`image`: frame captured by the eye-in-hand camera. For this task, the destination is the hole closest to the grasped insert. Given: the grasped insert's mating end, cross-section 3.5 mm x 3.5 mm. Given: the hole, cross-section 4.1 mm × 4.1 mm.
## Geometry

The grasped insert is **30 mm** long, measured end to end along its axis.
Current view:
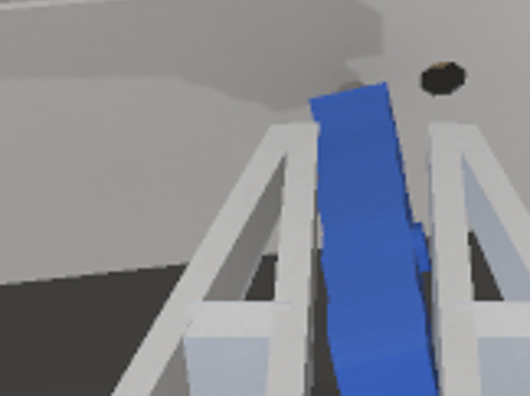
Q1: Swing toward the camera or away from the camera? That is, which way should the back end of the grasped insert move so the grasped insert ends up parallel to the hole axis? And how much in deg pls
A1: Away, 8.3°

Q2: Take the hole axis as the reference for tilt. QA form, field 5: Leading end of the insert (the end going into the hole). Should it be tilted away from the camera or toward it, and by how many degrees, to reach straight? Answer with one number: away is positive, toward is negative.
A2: -8.3°

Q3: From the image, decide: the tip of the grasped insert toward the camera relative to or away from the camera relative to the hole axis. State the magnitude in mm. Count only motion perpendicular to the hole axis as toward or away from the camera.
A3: Toward, 1.5 mm

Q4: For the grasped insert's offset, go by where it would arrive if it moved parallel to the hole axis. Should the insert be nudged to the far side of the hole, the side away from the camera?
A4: Yes
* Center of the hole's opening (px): [442, 78]
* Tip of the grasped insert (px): [352, 96]
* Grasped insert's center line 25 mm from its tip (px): [383, 338]
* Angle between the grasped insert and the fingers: 11.0°
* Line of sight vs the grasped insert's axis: 41.7°
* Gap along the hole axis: 1.3 mm
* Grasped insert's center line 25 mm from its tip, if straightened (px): [387, 371]
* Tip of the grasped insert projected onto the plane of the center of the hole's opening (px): [351, 84]
